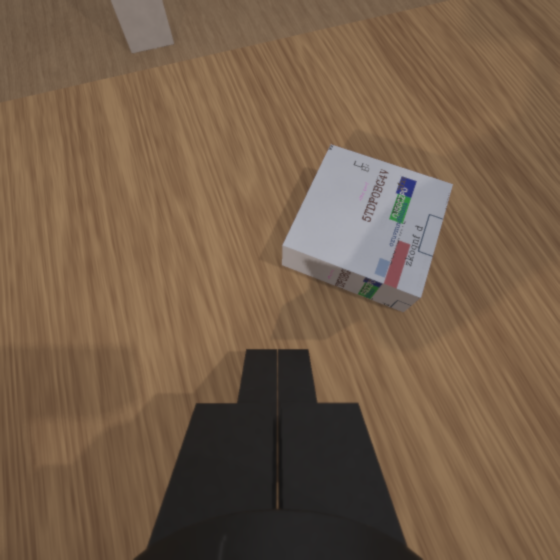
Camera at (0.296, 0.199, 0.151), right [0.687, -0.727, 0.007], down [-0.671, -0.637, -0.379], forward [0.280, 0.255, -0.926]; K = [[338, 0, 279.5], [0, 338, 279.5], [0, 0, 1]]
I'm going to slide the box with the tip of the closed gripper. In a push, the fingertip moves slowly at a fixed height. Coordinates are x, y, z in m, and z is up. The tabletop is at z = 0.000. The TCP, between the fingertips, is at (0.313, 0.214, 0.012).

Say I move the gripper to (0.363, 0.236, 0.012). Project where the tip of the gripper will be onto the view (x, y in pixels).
(318, 246)

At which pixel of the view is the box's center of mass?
(365, 225)

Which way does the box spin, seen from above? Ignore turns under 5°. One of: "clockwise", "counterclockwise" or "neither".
clockwise
